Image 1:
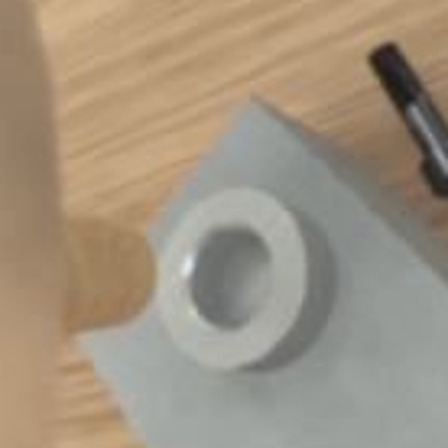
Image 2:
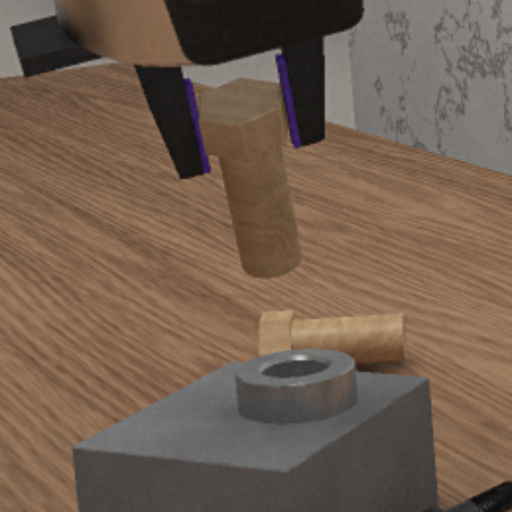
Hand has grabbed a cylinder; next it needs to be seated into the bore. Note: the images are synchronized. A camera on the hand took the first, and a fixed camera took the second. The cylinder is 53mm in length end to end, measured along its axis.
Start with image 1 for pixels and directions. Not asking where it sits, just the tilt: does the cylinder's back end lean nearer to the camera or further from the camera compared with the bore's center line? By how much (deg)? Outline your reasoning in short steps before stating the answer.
Tip at (105, 272)
10 mm back along its center line: (75, 272)
If it were straight, that would be at (57, 262)
The difference has a component of 16.3 px nearer to the camera
At about 4.61 px/mm, that's 16.3 / 4.61 = 3.5 mm
Its back end leans asin(3.5 / 10) = 20° that way, so its tip points further from the camera
=> 20° nearer

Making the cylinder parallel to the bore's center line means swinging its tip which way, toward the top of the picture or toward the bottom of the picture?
down

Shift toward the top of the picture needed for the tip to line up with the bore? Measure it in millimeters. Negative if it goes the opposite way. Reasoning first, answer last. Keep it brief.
Tip at (105, 272), bore at (225, 277)
Gap along the axis ≈ 31.9 mm
Pushed straight in, it lands at (225, 298)
Its miss has a component of 21.0 px toward the bottom of the picture
Scale that way ≈ 5.36 px/mm
Offset = 21.0 / 5.36 = 3.9 mm
=> 3.9
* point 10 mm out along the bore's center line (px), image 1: (192, 268)
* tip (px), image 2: (272, 260)
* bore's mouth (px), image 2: (294, 366)
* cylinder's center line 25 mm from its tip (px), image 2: (257, 186)
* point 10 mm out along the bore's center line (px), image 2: (292, 332)
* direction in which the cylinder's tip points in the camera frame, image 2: [0.11, 0.86, 0.50]
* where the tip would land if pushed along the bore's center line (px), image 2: (281, 368)
